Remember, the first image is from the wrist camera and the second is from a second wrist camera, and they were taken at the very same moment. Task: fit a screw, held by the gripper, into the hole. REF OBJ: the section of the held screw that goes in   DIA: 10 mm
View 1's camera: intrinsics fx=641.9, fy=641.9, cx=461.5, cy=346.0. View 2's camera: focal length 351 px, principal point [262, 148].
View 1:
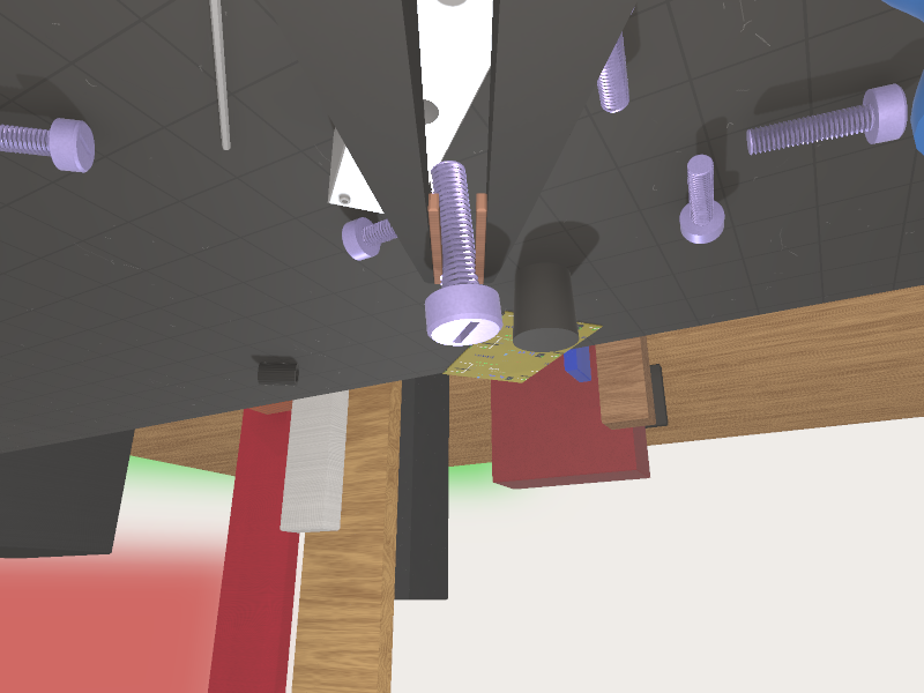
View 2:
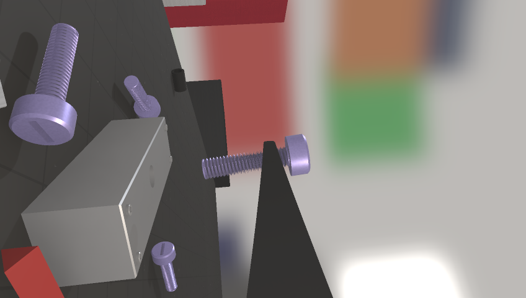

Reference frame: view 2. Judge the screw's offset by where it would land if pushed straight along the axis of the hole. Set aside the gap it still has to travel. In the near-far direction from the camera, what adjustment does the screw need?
Move it farther from the camera.
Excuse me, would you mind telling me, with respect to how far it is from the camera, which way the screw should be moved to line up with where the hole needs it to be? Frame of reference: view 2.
Farther from the camera
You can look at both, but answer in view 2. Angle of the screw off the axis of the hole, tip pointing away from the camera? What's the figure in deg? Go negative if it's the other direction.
4.2
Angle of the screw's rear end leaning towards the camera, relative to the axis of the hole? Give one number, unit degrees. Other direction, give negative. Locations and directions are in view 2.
4.2
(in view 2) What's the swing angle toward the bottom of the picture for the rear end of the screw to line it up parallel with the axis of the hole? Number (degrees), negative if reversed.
3.8
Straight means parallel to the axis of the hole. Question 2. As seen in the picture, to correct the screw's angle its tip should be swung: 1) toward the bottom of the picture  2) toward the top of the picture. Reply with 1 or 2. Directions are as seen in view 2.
2
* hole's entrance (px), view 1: [420, 112]
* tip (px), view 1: [447, 171]
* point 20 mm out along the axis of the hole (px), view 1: [418, 167]
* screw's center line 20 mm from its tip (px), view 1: [454, 233]
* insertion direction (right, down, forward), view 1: [0.00, -0.93, 0.36]
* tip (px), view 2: [203, 169]
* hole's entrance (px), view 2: [152, 176]
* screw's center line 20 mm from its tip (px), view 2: [246, 162]
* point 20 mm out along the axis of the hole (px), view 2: [192, 172]
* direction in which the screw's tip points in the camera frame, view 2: [-0.99, 0.15, -0.02]
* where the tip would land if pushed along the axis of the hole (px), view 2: [146, 174]
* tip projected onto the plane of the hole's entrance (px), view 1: [448, 95]
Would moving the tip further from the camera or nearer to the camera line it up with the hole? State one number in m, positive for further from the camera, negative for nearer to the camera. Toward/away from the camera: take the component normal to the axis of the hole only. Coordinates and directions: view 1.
0.0072
